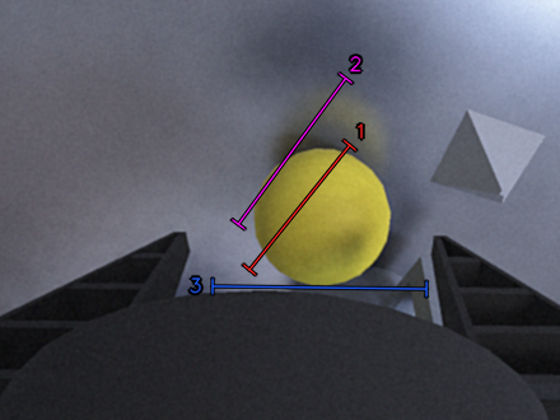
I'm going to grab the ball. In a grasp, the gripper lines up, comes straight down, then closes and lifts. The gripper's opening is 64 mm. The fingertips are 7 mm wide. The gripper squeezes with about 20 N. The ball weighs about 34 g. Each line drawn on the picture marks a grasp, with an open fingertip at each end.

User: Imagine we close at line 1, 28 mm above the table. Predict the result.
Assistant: It's held firmly, and lifts cleanly.
